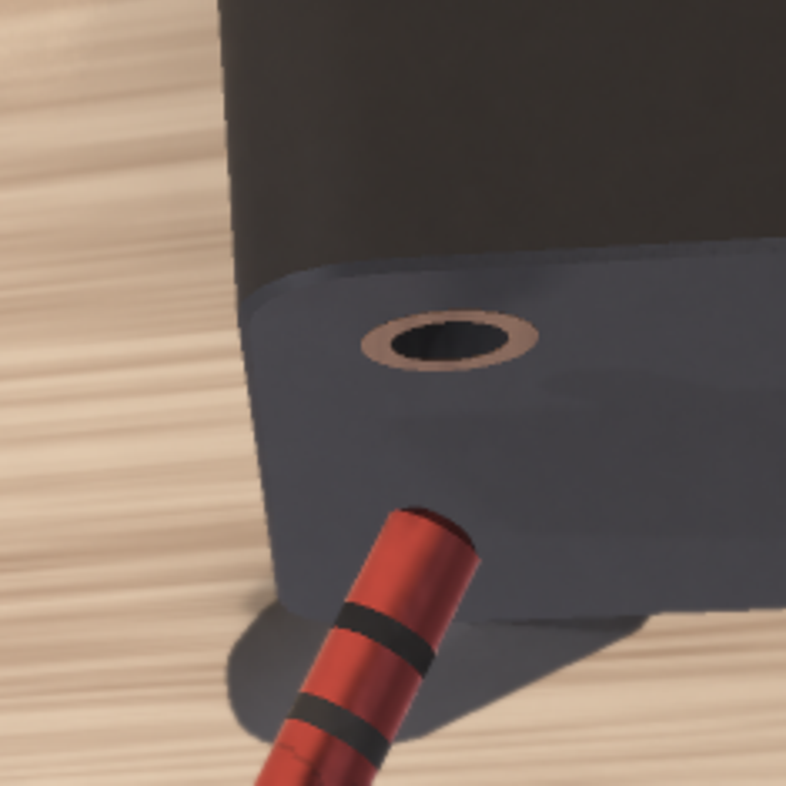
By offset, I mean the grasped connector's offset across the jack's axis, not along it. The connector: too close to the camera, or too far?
Too far
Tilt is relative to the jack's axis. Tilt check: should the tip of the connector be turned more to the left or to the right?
left
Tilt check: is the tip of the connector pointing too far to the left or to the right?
right
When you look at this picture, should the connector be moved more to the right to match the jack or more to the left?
right
